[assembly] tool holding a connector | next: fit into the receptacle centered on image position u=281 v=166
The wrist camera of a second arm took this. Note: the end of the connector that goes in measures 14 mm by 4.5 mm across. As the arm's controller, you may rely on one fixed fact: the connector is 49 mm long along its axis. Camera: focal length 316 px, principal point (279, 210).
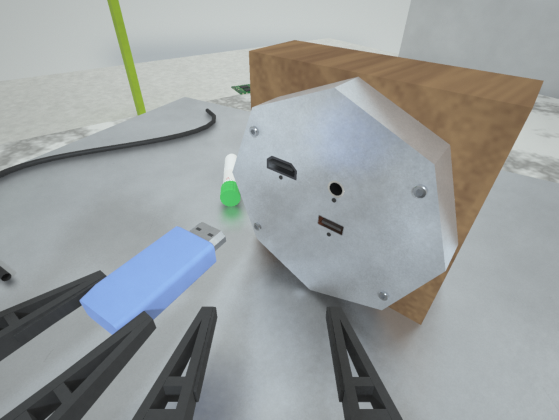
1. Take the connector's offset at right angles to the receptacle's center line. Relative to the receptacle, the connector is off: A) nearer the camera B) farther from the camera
B
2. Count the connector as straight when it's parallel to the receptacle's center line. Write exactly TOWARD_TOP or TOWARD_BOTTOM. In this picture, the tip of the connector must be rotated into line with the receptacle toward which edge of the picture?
TOWARD_BOTTOM
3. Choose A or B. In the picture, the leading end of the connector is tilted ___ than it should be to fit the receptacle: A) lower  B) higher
B
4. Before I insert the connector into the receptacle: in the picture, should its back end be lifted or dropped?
Lifted
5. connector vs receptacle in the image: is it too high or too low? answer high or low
low
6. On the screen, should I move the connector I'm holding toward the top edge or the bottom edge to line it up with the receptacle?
top
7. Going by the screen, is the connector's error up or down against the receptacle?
The error is down on the screen.
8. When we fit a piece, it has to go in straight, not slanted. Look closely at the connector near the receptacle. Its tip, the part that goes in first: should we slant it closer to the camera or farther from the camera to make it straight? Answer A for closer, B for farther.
A
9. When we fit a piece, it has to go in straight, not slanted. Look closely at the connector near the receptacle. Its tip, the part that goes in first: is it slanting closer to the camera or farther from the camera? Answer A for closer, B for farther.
B
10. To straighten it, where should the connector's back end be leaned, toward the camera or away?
It should be leaned away from the camera.
